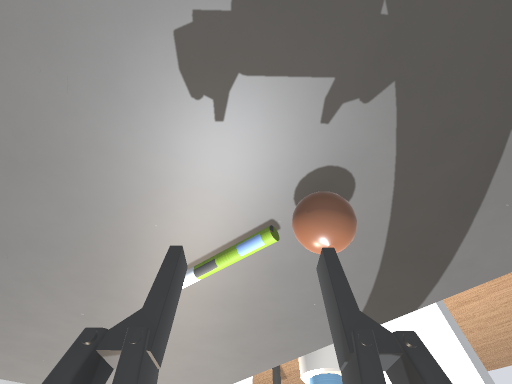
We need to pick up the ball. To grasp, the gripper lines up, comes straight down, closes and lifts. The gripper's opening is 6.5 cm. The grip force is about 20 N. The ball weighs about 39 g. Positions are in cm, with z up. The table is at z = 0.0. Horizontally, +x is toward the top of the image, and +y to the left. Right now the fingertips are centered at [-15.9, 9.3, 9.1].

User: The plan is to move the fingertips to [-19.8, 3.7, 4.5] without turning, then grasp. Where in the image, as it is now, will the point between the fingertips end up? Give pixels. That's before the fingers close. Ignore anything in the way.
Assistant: [329, 240]

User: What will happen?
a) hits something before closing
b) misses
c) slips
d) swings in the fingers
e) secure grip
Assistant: c

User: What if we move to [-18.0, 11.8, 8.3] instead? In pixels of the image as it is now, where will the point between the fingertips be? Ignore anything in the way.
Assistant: [207, 269]

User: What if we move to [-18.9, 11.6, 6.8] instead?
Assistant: [216, 258]

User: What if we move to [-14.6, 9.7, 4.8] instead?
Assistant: [246, 184]

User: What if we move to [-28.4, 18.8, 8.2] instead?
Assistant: [137, 344]

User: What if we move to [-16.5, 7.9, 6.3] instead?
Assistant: [275, 225]

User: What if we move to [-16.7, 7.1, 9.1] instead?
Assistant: [295, 267]

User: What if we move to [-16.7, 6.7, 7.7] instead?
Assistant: [298, 246]
